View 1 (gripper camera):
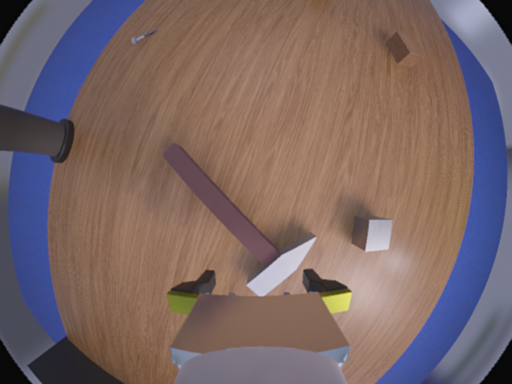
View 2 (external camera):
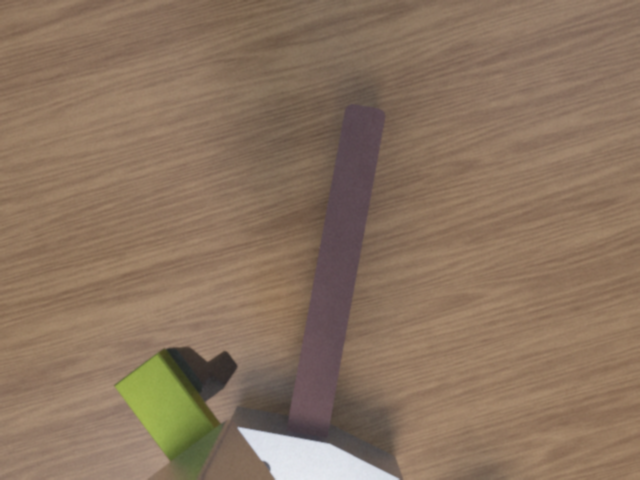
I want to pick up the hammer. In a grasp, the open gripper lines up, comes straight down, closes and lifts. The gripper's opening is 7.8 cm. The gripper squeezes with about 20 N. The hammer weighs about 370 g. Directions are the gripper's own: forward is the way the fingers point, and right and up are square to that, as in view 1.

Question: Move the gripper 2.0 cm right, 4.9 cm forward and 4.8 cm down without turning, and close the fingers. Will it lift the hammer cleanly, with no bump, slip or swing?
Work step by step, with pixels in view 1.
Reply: Open fingertips: (243, 293) and (306, 291)
Their height above the table: 1.1 cm
Way in: clear.
The fingers overlap it by 1.3 cm from their tips.
They only catch its edge, so the first finger pushes it aside.
Answer: No.

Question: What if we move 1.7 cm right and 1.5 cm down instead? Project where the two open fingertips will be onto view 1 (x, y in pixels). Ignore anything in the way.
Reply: (234, 292) and (318, 288)
